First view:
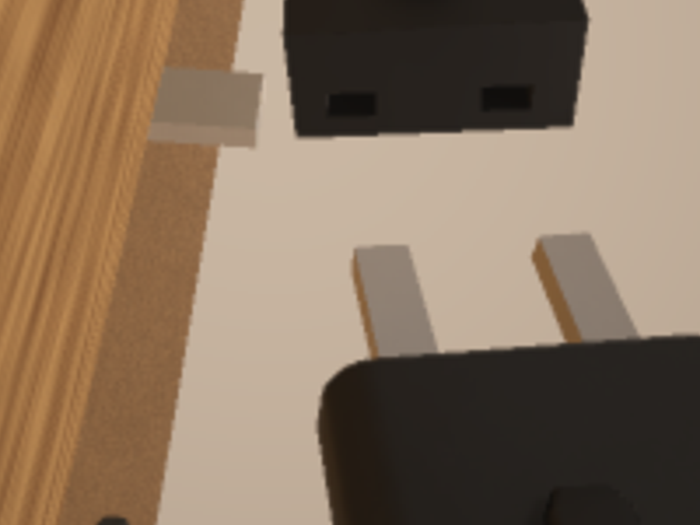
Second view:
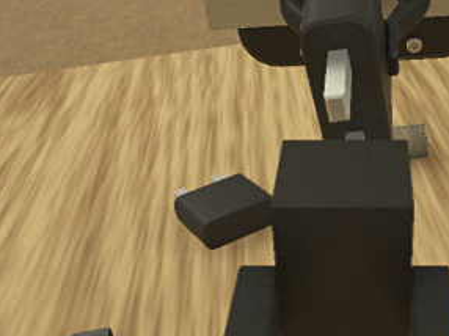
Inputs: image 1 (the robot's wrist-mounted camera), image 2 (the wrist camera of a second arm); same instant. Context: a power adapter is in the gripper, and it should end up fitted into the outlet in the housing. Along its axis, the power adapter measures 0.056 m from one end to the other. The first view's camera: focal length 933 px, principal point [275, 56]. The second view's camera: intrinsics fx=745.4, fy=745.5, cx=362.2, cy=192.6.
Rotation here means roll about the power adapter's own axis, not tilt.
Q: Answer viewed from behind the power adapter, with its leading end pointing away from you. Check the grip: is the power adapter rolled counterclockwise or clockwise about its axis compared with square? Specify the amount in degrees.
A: clockwise, 5 deg
